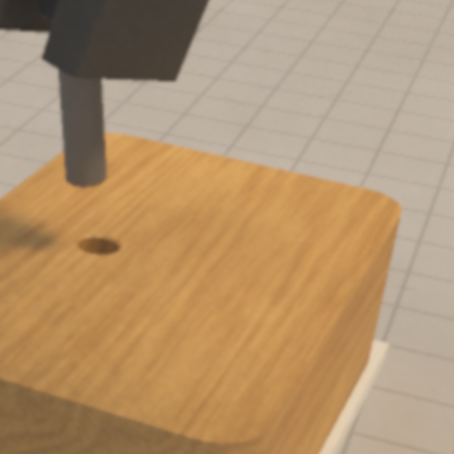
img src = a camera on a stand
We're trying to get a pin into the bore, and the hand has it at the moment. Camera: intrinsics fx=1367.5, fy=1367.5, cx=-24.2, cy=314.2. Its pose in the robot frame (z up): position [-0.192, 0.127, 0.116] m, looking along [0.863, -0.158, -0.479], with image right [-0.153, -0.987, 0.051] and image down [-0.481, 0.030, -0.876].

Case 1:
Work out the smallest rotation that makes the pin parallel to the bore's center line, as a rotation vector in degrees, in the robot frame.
[8, -3, 0]
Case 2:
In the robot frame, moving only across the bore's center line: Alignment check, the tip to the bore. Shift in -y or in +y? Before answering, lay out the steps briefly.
Move right ≈ 2.6 mm, along [-0.27, -0.96, 0.00]
Move away from the camera ≈ 2.2 mm, along [0.96, -0.27, 0.00]
y: 2.6 × -0.96 + 2.2 × -0.27 = -3.1 mm
Answer: -y
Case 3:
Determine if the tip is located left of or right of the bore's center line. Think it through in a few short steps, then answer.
Tip at [86, 180], bore at [98, 244]
Gap along the axis ≈ 10.7 mm
Pushed straight in, it lands at [79, 249]
Its miss has a component of 17.7 px left
Scale that way ≈ 6.92 px/mm
Offset = 17.7 / 6.92 = 2.6 mm
Answer: left
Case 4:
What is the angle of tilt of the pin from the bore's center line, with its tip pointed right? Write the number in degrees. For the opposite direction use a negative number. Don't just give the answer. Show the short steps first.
Tip at [86, 180]
10 mm back along its center line: [82, 113]
If it were straight, that would be at [93, 113]
The difference has a component of 10.7 px left
At about 7.31 px/mm, that's 10.7 / 7.31 = 1.5 mm
Its tail end leans asin(1.5 / 10) = 9° that way, so its tip points right
Answer: 9
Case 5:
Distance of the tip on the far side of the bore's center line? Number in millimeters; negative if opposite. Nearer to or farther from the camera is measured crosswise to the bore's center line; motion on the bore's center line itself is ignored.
-2.2
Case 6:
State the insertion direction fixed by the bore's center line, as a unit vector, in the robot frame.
[0.00, 0.00, -1.00]
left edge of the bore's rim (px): [77, 242]
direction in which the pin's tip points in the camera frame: [0.09, 0.88, 0.46]
